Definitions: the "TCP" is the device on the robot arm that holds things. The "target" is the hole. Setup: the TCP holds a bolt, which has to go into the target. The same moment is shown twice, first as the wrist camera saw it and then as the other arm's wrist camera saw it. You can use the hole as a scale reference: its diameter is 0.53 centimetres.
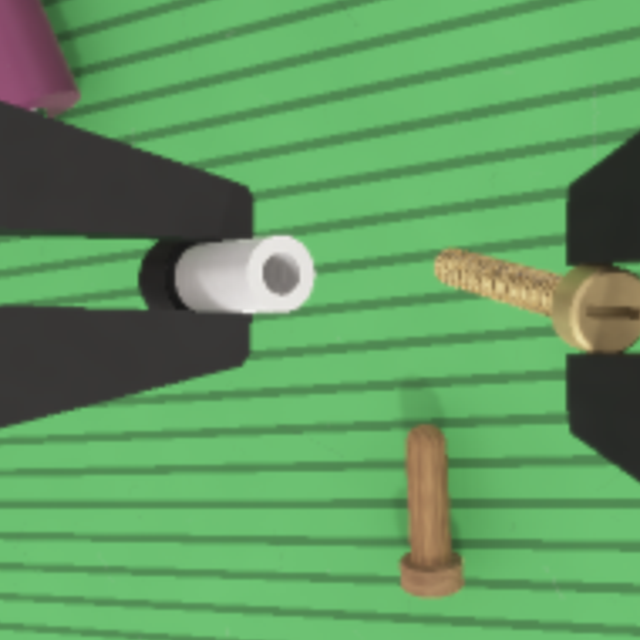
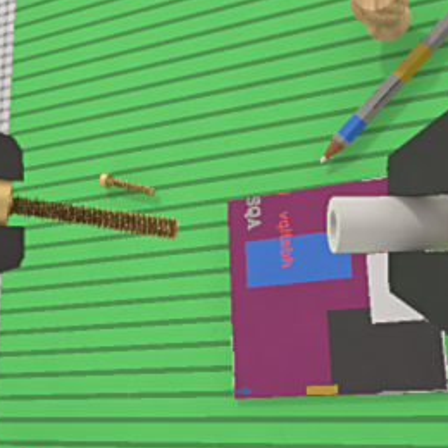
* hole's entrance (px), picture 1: [281, 273]
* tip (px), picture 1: [450, 266]
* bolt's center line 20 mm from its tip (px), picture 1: [544, 292]
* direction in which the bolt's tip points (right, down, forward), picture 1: [-0.28, -0.20, 0.94]
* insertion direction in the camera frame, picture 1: [-0.46, -0.03, 0.88]
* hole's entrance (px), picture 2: [333, 225]
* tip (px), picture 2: [176, 229]
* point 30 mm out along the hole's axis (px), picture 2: [153, 228]
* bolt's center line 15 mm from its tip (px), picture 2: [89, 216]
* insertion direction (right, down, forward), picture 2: [1.00, -0.02, 0.06]
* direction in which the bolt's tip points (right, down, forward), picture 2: [0.96, 0.14, 0.25]
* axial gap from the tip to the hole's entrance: 26 mm
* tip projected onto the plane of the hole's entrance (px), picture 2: [326, 227]
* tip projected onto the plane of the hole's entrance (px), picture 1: [320, 273]
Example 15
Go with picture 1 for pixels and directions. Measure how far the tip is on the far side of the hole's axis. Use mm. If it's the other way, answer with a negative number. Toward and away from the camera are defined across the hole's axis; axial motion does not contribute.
6
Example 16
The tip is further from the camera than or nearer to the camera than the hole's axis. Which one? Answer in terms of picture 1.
further
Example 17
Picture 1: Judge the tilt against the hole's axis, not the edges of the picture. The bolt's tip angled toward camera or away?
away
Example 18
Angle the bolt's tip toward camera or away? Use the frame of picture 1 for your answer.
toward
